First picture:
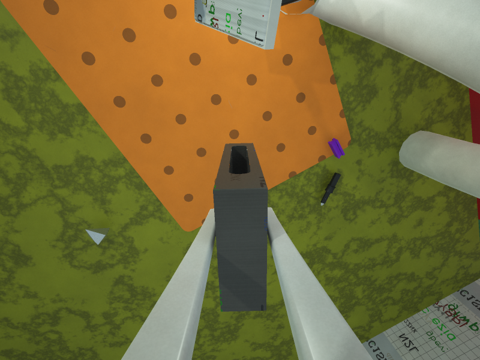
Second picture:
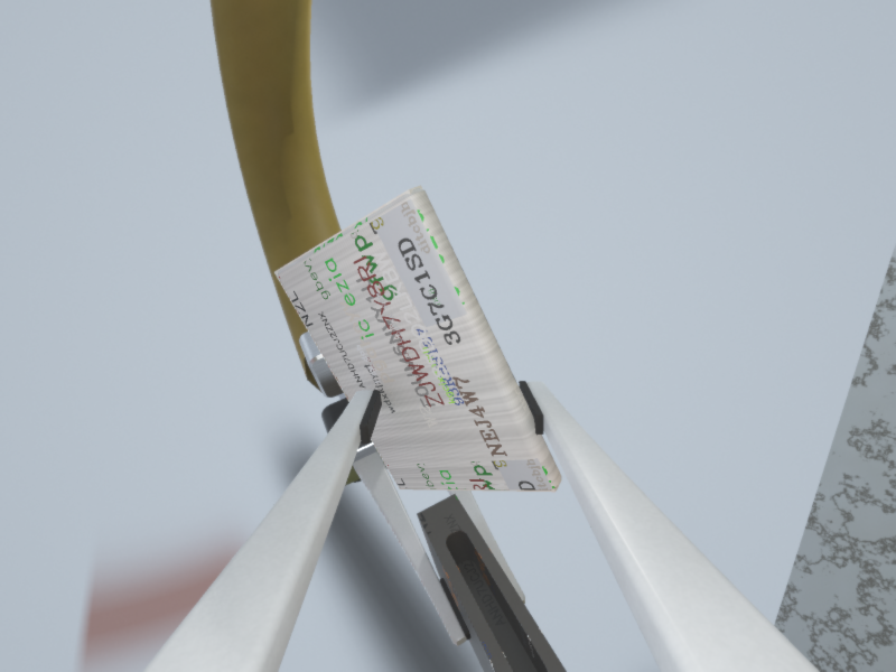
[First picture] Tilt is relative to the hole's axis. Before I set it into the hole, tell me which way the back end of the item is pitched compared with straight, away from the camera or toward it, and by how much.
Toward the camera by 21°
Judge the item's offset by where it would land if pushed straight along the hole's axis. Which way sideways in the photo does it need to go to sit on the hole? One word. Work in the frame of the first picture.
right
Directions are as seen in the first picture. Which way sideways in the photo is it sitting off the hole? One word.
left
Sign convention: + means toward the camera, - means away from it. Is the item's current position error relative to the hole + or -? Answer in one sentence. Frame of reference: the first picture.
The error is -.
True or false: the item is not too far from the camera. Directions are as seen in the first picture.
False
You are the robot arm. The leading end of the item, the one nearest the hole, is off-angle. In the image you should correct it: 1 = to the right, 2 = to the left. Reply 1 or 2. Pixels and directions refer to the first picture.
1
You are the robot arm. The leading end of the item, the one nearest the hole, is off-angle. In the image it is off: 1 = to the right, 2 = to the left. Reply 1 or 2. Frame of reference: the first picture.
2
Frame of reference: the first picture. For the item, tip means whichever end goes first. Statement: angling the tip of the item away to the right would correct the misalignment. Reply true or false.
true
